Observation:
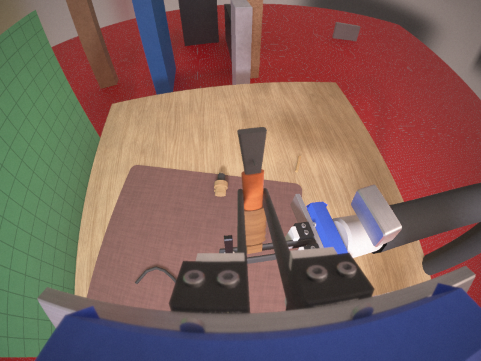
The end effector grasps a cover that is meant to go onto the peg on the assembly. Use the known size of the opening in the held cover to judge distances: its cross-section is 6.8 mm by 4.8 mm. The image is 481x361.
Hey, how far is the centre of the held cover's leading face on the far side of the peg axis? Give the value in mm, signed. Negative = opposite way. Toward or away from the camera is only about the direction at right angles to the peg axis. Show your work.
Leading end at (253, 248), peg at (228, 237)
Gap along the axis ≈ 2.2 mm
Pushed straight on, it lands at (253, 249)
Its miss has a component of 11.0 px nearer to the camera
Scale that way ≈ 1.17 px/mm
Offset = 11.0 / 1.17 = 9.4 mm
Final answer: -9.4
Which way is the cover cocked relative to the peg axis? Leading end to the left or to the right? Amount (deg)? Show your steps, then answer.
Leading end at (253, 248)
50 mm back along its center line: (253, 198)
If it were straight, that would be at (259, 207)
The difference has a component of 5.8 px to the left
At about 1.77 px/mm, that's 5.8 / 1.77 = 3.3 mm
Its tail end leans asin(3.3 / 50) = 4° that way, so its leading end points to the right
Final answer: 4 degrees right
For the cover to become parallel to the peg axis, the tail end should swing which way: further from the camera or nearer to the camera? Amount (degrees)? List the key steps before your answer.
If it were straight, the cover would be seen about 27° from end-on
It's seen about 34° from end-on
Its tail end leans 34 - 27 = 7° further from the camera, so its leading end points nearer to the camera
Final answer: 7 degrees nearer
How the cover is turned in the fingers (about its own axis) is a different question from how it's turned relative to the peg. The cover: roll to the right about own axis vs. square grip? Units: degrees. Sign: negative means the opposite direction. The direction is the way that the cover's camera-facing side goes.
9
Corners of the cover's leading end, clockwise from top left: (244, 244), (259, 241), (262, 251), (247, 254)
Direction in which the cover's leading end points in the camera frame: [0.05, 0.77, 0.63]
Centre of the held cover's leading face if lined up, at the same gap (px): (228, 236)
